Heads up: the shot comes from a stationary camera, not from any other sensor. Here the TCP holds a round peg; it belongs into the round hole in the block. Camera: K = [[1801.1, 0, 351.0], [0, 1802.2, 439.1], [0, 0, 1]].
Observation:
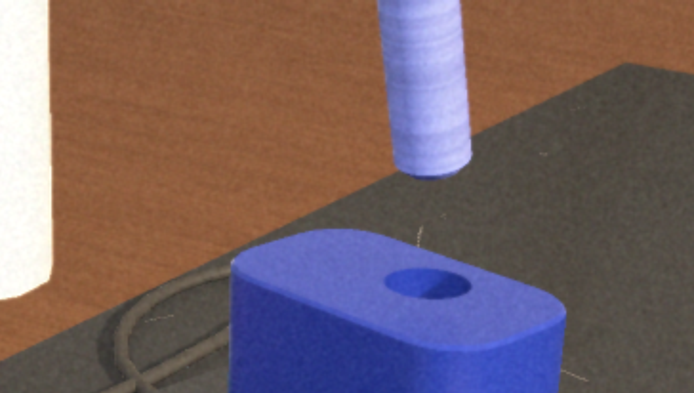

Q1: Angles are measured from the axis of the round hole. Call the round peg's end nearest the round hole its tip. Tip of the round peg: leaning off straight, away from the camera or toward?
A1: Away

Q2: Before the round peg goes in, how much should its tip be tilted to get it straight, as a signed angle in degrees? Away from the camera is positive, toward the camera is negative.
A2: -10°

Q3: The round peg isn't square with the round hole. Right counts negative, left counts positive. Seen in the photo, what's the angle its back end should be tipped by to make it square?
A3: -8°

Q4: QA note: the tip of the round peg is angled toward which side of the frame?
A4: Right

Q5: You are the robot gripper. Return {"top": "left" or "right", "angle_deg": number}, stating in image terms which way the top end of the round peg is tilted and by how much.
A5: {"top": "left", "angle_deg": 8}

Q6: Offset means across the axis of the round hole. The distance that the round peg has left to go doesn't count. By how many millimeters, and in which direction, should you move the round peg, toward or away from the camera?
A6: 13 mm toward the camera

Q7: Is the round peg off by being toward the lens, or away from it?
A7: Away from the lens, 13 mm.
